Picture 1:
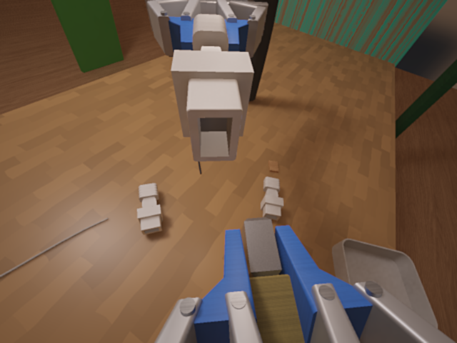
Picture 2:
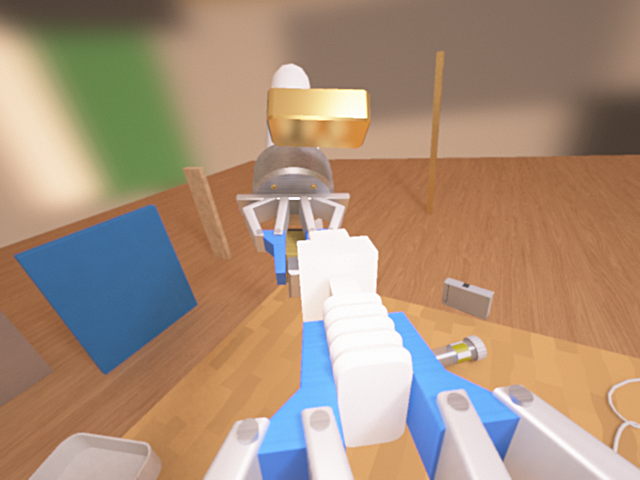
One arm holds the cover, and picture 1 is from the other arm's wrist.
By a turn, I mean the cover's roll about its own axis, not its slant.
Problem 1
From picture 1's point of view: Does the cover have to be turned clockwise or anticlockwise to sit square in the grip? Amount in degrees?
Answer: 0°
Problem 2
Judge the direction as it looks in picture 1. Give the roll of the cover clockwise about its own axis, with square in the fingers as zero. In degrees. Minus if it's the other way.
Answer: 0
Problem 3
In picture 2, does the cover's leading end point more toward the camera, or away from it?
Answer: away
